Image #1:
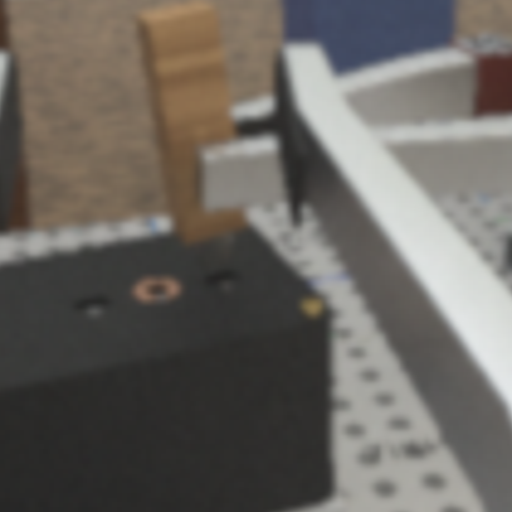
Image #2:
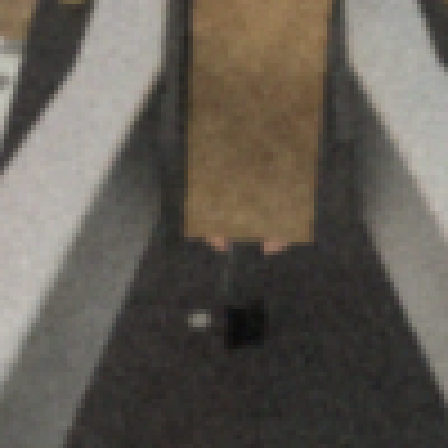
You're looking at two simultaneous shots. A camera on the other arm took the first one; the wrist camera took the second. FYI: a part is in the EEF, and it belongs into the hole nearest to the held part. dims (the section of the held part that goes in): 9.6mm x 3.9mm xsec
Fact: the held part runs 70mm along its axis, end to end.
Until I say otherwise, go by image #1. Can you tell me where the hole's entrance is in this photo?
(220, 277)

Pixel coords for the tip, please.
(216, 270)

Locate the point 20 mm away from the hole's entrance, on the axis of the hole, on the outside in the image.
(216, 207)

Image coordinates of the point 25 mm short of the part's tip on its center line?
(202, 182)

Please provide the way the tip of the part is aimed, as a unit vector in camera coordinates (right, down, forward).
[0.16, 0.93, 0.32]

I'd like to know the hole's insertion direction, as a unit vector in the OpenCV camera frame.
[0.07, 0.93, 0.35]

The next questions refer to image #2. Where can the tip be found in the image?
(241, 298)

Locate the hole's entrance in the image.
(246, 322)

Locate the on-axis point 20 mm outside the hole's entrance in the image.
(245, 167)

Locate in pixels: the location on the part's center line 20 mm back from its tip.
(251, 133)

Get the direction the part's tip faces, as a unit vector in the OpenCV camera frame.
[-0.06, 0.87, 0.48]

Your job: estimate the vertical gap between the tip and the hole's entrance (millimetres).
2.4

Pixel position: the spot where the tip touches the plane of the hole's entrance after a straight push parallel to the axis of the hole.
(241, 315)

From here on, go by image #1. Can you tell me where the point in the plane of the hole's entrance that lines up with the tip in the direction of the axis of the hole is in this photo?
(216, 278)

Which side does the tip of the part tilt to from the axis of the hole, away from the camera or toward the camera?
toward

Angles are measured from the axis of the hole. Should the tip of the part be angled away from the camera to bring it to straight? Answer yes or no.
yes

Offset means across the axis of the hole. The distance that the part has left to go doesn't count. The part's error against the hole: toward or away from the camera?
Toward

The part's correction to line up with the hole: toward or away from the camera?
Away

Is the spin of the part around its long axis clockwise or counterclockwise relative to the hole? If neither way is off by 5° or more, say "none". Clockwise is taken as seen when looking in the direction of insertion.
none

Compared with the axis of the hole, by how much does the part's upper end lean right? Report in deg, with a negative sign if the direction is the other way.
-5

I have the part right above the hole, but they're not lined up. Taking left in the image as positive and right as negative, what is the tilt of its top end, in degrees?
5°

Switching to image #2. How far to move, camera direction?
1.3 mm toward the camera.

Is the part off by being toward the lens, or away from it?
Away from the lens, 1.3 mm.
